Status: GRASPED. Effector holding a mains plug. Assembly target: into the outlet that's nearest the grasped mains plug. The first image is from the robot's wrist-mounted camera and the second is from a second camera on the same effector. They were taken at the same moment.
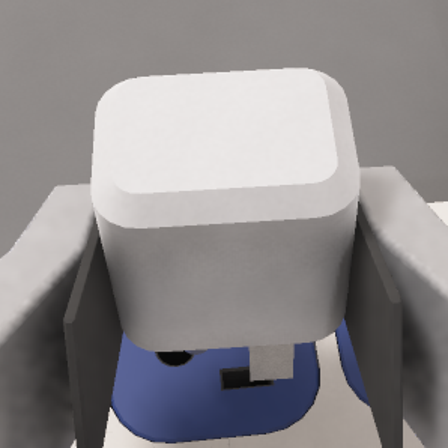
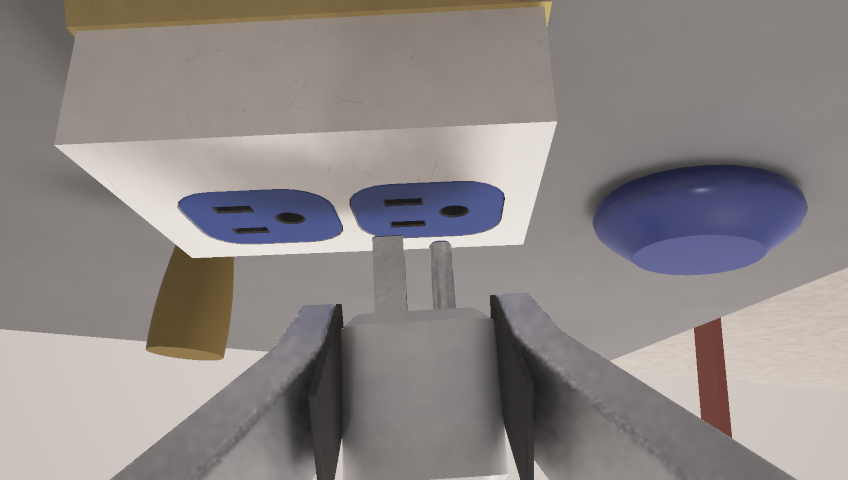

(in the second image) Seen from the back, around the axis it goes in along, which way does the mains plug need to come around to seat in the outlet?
Counterclockwise
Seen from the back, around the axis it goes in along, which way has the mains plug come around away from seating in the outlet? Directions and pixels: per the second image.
Clockwise
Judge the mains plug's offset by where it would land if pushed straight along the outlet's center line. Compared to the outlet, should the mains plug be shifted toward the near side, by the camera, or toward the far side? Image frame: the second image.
Toward the far side, 4.2 mm.
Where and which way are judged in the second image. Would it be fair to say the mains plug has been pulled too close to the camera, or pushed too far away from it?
pulled
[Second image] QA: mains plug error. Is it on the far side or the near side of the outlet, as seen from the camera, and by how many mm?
Near side, 4.2 mm
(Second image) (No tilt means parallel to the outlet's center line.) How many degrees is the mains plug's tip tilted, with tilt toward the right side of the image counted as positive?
-2°
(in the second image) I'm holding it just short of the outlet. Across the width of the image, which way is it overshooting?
To the left.
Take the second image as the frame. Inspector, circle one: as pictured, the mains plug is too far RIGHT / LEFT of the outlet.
Left
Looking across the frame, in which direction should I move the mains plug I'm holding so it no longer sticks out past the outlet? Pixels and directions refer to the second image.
To the right.
